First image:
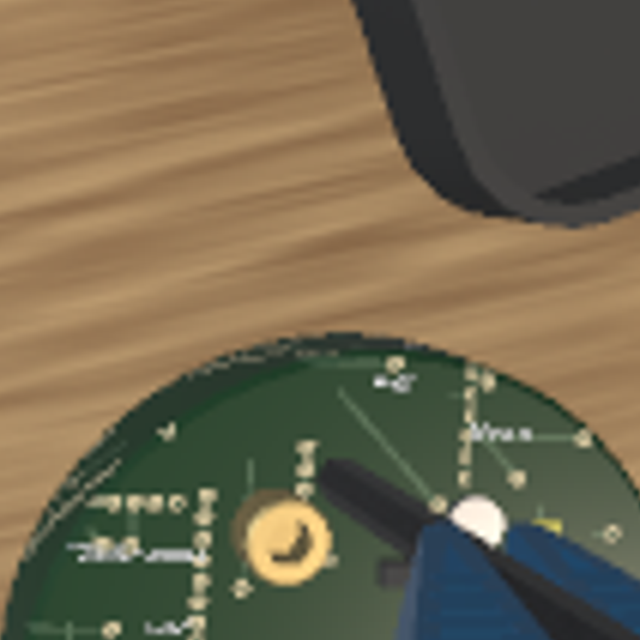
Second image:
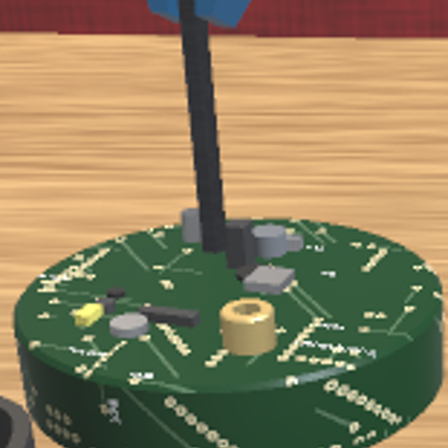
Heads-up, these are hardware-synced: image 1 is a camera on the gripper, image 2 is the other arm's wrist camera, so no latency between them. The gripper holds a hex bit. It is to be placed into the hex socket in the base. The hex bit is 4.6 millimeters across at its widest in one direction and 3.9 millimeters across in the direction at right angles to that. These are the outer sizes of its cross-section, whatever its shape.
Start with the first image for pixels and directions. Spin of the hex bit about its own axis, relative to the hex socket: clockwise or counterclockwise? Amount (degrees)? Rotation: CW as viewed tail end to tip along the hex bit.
Can't tell exactly from this view: somewhere between 11 deg clockwise and 22 deg counterclockwise. A closer look or another angle would help.
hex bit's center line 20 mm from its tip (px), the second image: [203, 126]
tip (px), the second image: [215, 249]
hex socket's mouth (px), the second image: [246, 309]
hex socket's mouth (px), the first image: [289, 543]
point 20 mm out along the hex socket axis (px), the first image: [346, 591]
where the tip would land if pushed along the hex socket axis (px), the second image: [222, 331]
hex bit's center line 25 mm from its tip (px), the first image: [424, 536]
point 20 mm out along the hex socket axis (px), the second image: [237, 195]
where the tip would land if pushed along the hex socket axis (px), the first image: [296, 452]
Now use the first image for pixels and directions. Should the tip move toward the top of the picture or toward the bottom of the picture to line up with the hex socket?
down
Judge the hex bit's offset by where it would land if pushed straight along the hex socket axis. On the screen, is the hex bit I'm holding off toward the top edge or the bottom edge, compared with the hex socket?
top
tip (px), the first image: [337, 478]
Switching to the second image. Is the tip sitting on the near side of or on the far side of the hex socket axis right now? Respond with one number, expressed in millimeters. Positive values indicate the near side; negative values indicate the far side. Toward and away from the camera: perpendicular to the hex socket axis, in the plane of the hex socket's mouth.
8.4
